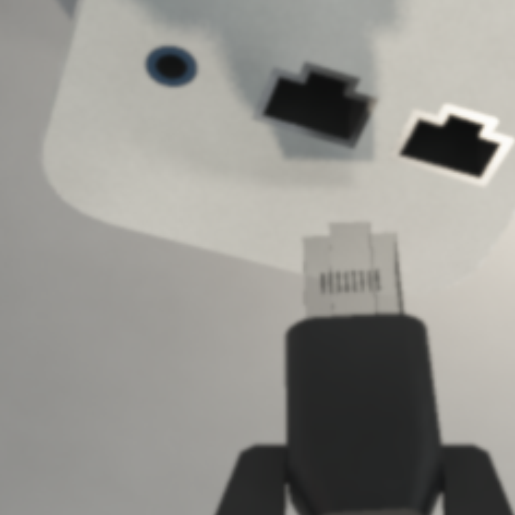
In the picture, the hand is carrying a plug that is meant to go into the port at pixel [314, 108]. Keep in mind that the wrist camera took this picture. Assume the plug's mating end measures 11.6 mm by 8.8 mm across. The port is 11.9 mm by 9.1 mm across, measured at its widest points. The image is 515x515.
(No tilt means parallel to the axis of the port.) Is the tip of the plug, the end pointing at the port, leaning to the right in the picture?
No
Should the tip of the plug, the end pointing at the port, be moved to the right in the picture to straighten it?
Yes
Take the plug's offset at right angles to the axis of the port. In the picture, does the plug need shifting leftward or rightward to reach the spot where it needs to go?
It needs shifting leftward.
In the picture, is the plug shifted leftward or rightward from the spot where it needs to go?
It's shifted rightward.
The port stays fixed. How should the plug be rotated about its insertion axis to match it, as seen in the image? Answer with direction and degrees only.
clockwise 21 degrees
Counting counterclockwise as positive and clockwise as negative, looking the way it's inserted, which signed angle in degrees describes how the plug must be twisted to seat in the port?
-21°
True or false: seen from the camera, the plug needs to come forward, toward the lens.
True
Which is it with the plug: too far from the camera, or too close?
Too far from the camera, 13 mm.
